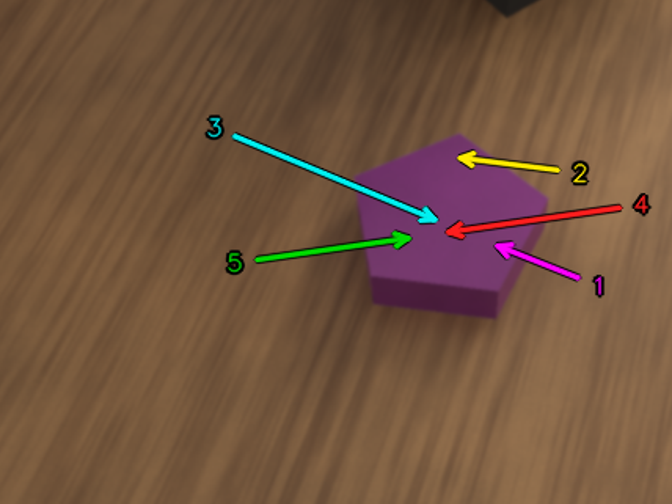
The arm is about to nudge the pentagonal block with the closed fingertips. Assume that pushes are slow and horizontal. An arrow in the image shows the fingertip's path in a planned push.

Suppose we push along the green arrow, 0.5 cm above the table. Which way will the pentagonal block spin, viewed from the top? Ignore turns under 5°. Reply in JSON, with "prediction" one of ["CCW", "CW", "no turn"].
{"prediction": "no turn"}
